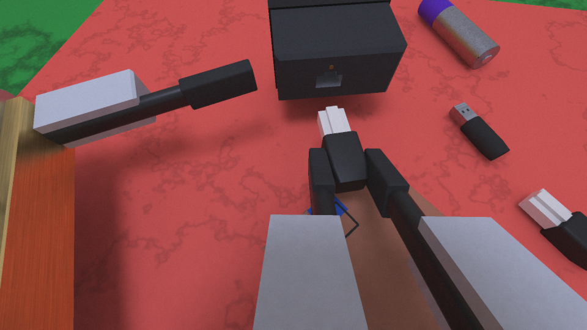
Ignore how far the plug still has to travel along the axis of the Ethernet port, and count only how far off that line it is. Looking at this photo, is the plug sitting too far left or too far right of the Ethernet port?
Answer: It's sitting too far left.
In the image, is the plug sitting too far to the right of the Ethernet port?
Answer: No
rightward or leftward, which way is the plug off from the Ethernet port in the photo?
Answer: leftward
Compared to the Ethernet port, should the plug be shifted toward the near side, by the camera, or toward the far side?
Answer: Toward the near side, 1.5 mm.
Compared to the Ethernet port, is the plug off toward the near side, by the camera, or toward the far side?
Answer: Toward the far side, 1.5 mm.
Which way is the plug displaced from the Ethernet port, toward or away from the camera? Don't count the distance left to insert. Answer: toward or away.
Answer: away
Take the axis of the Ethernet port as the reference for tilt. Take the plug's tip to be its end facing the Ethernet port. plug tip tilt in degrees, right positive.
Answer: -4
